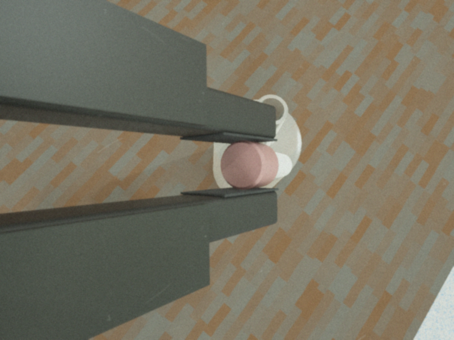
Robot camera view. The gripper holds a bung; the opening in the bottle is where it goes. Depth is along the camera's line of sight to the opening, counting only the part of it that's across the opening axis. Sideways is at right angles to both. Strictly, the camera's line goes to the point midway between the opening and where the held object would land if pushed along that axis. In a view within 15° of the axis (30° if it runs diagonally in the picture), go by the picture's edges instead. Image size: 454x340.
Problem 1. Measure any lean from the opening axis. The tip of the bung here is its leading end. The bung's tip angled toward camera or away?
away
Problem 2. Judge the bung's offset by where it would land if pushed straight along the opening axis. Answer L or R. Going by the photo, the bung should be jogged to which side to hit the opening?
L
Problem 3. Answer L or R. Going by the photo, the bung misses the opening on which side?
R
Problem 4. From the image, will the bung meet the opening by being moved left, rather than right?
Yes
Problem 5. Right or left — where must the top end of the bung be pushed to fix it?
It must be pushed to the right.
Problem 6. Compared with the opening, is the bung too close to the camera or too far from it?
Too close
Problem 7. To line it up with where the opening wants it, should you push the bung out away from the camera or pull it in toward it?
Push out
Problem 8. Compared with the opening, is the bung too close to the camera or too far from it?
Too close
